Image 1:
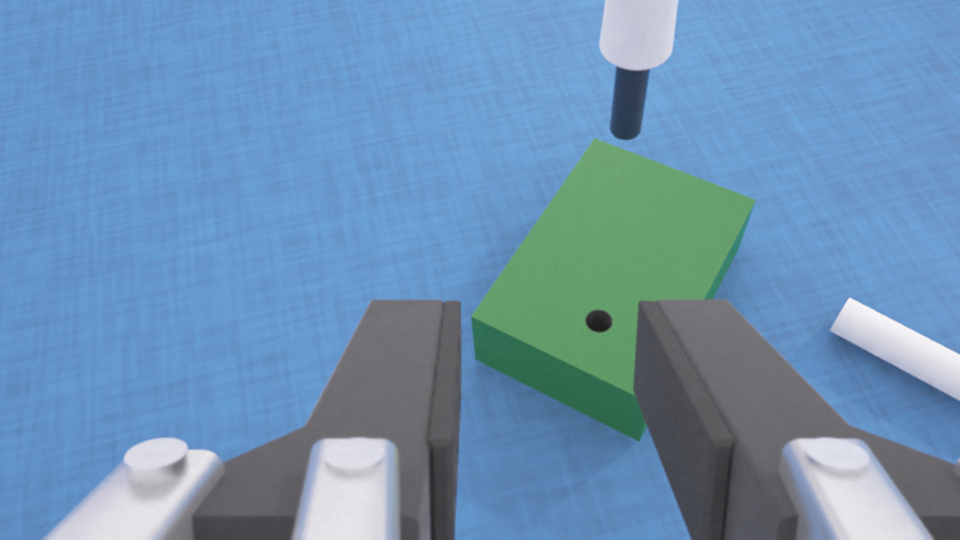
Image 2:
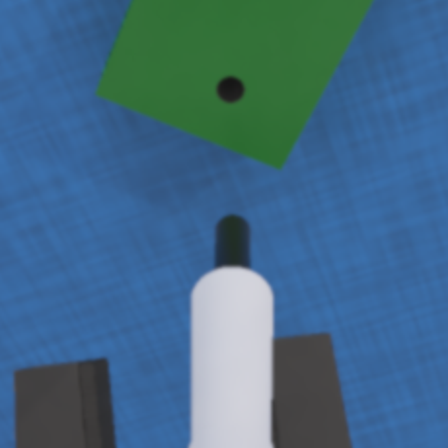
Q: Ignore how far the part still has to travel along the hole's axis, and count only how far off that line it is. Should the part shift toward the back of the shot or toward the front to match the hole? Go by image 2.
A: Toward the back
